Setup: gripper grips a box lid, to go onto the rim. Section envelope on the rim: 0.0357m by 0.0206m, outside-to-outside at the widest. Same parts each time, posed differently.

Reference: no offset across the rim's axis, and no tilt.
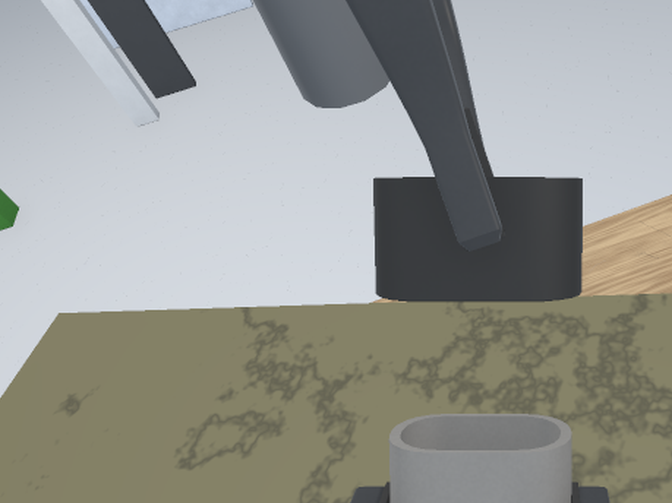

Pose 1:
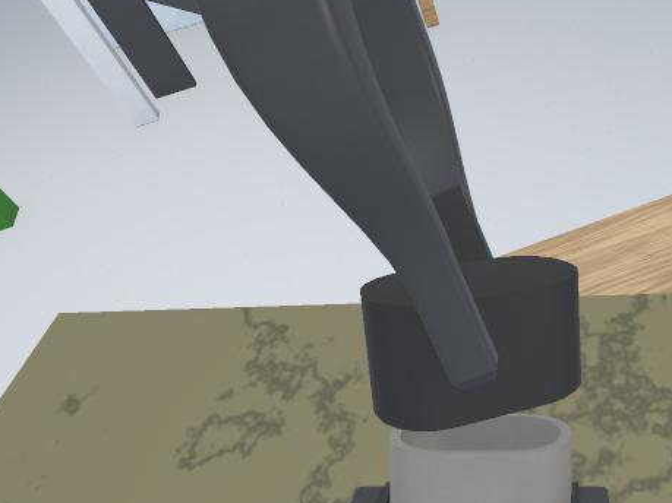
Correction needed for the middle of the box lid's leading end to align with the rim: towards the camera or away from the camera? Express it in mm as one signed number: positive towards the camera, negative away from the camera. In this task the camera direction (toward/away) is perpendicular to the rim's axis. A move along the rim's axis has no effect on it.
-5.7

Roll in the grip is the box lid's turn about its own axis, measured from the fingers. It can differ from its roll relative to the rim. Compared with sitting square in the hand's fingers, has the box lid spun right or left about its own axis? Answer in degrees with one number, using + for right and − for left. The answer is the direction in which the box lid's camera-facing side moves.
25

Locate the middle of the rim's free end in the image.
(481, 431)

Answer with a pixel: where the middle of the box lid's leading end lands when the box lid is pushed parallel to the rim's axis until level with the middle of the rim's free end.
(480, 442)

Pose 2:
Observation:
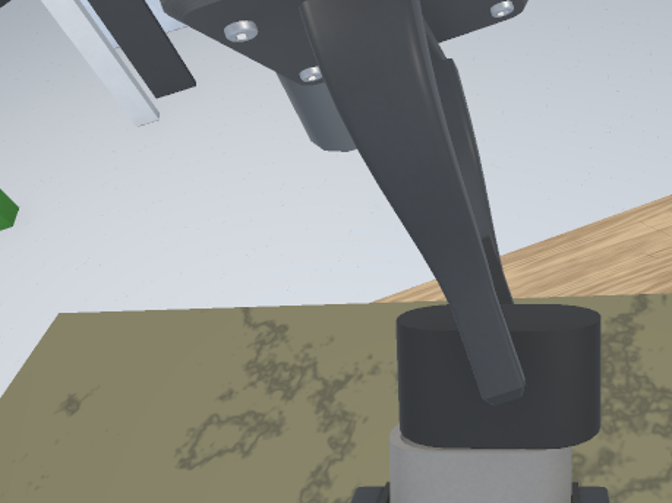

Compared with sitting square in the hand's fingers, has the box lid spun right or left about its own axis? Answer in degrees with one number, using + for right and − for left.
-3

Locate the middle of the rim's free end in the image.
(481, 431)

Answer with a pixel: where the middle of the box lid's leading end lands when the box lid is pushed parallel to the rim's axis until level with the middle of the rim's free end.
(500, 431)

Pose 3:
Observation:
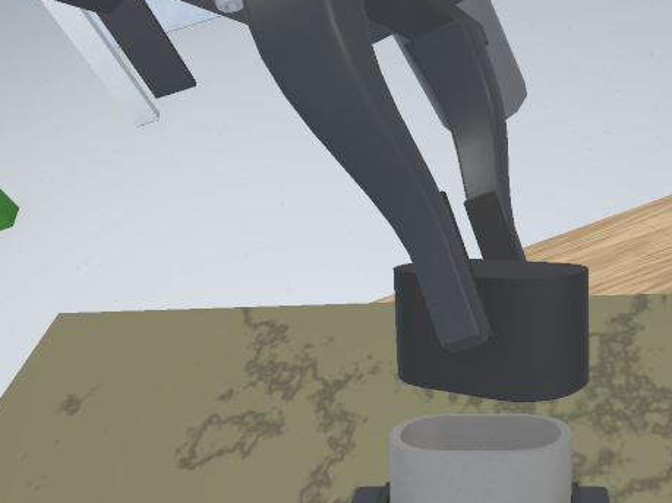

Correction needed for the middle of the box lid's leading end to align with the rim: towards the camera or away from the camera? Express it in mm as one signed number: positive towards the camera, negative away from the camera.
1.1

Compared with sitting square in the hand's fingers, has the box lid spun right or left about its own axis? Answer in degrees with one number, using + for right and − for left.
-14

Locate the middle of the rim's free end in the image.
(481, 431)

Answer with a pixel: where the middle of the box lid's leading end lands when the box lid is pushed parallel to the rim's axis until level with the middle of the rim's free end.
(491, 429)

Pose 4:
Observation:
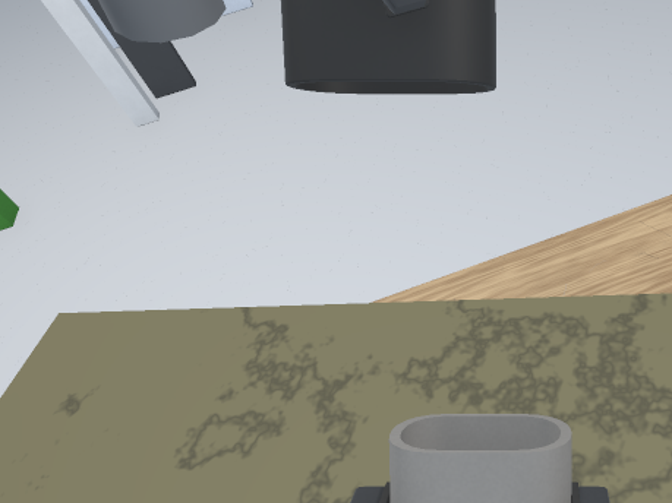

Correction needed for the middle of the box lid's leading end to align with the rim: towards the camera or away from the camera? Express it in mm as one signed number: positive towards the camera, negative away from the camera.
4.8

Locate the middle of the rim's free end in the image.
(481, 431)

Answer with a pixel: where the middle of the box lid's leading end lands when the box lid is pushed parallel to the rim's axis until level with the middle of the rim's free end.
(400, 427)

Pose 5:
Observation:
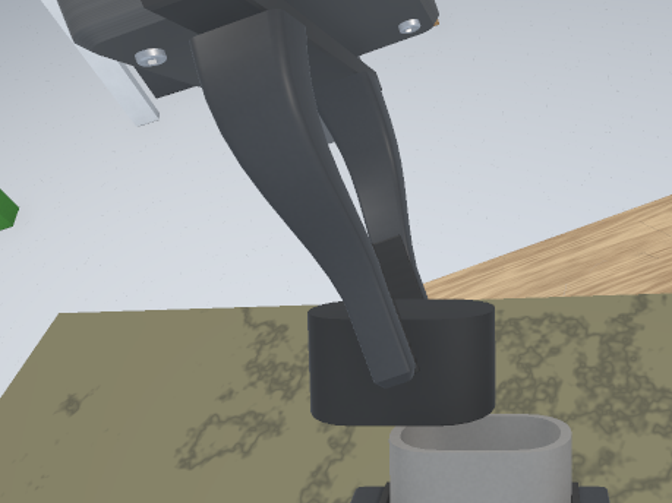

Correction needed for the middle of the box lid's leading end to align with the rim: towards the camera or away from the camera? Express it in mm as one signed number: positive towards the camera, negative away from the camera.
15.5

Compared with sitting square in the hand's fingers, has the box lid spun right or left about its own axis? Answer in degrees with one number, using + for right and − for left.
0

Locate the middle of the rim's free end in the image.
(481, 431)

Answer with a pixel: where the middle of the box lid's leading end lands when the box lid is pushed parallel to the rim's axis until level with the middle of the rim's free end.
(405, 409)

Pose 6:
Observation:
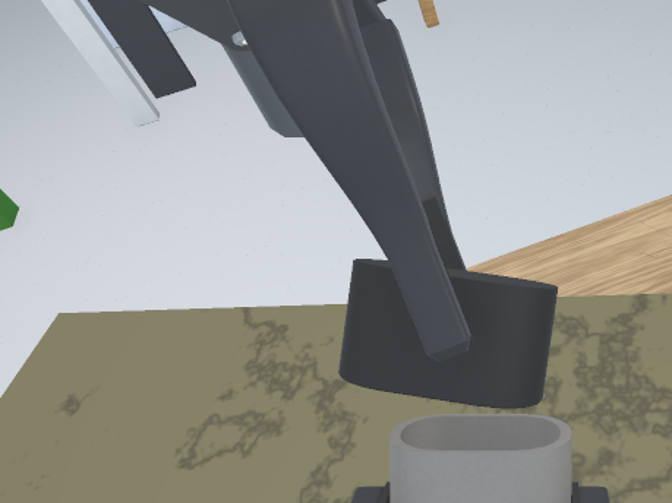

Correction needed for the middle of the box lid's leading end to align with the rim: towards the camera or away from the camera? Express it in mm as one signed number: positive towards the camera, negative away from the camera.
-1.0

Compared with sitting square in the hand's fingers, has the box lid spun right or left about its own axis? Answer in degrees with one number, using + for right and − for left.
-7

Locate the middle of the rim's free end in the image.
(481, 431)

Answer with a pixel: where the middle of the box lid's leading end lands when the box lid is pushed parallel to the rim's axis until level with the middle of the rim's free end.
(442, 435)
